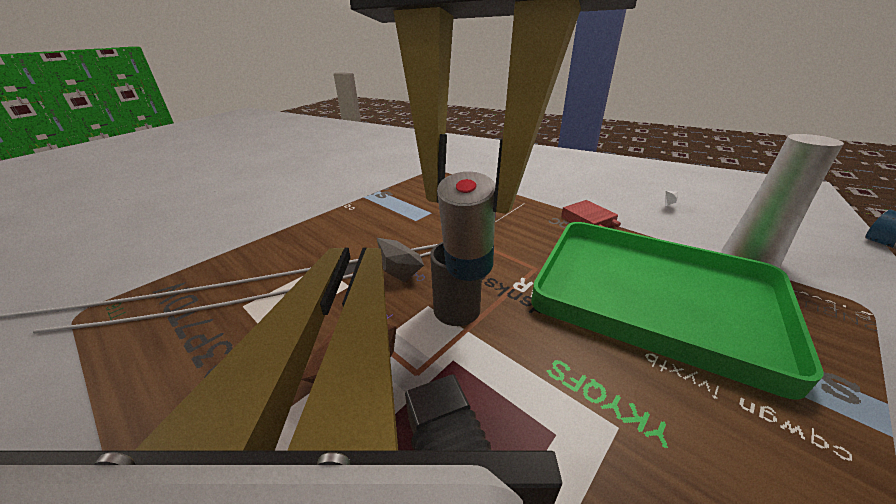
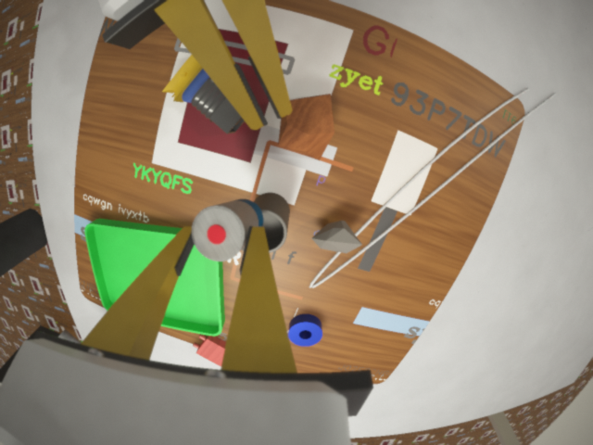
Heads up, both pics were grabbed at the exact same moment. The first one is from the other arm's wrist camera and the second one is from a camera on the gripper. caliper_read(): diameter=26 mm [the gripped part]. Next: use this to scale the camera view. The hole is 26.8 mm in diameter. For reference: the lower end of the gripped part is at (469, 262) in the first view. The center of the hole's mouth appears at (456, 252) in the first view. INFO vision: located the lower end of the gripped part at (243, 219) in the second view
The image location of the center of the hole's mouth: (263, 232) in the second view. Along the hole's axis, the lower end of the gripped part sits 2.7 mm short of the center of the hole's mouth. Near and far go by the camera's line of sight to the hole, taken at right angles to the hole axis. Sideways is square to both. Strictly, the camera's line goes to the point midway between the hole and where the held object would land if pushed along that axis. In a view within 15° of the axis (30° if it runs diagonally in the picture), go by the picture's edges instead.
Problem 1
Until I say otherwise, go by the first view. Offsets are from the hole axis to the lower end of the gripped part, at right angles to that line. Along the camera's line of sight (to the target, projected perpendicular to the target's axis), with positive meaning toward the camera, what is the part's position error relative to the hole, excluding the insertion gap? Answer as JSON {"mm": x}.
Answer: {"mm": 13.6}
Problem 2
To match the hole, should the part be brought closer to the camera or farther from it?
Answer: Farther
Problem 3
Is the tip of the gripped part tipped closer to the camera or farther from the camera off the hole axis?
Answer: farther
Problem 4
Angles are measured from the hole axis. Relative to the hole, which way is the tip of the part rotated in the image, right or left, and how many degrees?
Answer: Right, 3 degrees
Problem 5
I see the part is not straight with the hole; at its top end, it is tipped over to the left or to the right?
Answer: It is tipped to the left.
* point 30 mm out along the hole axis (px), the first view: (455, 206)
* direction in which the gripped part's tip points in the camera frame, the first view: [0.07, 0.71, 0.70]
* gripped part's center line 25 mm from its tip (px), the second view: (232, 225)
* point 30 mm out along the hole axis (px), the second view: (256, 253)
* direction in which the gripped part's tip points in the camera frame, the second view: [0.06, -0.15, 0.99]
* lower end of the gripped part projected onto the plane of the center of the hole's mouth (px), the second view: (244, 218)
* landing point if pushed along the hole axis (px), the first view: (469, 266)
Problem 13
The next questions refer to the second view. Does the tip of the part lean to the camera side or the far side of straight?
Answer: It leans to the far side, by 10°.
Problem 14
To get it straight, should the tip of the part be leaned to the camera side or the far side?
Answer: Lean it 10° to the camera side.
